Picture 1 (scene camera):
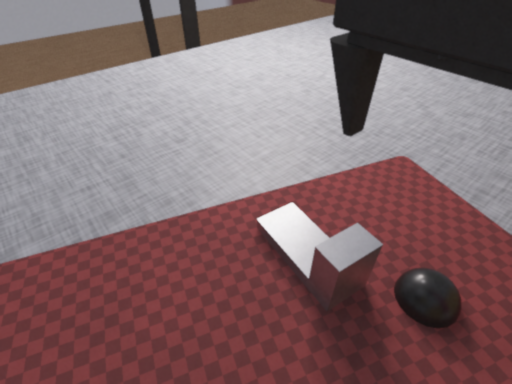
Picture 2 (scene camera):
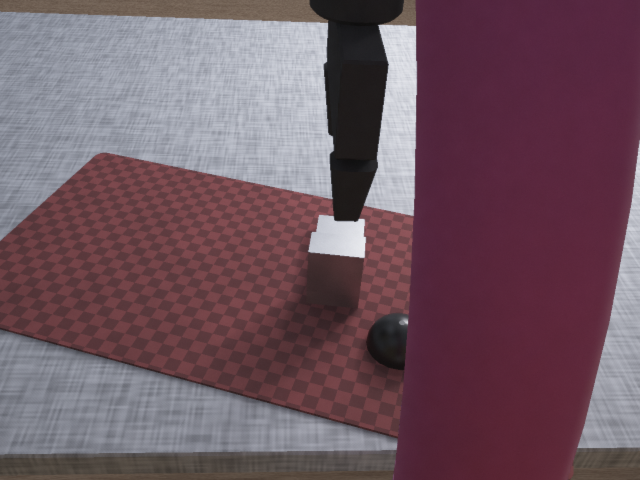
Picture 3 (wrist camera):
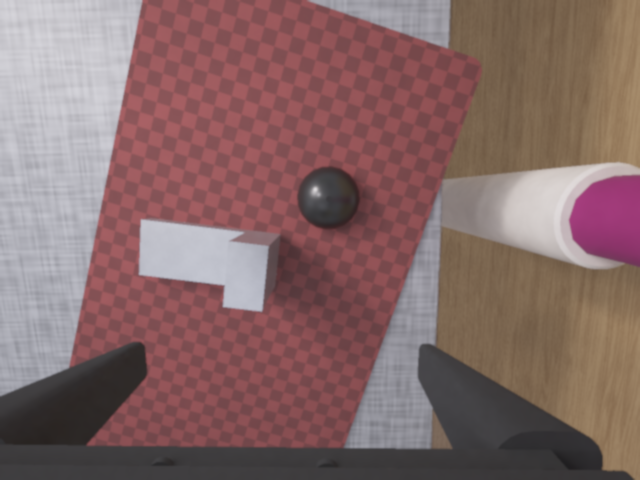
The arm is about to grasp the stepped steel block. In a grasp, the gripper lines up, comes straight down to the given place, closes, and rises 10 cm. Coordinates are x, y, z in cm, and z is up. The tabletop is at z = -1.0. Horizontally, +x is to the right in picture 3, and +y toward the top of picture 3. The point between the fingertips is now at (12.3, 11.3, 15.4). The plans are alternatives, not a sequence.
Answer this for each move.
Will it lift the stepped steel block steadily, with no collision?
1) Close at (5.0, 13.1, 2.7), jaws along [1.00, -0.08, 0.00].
Yes
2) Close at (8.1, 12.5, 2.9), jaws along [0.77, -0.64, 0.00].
No
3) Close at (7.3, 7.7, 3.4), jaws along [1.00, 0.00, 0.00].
No
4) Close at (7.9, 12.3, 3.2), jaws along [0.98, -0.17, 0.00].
Yes
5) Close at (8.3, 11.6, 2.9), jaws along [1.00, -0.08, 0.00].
Yes
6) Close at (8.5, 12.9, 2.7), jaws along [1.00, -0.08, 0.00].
Yes
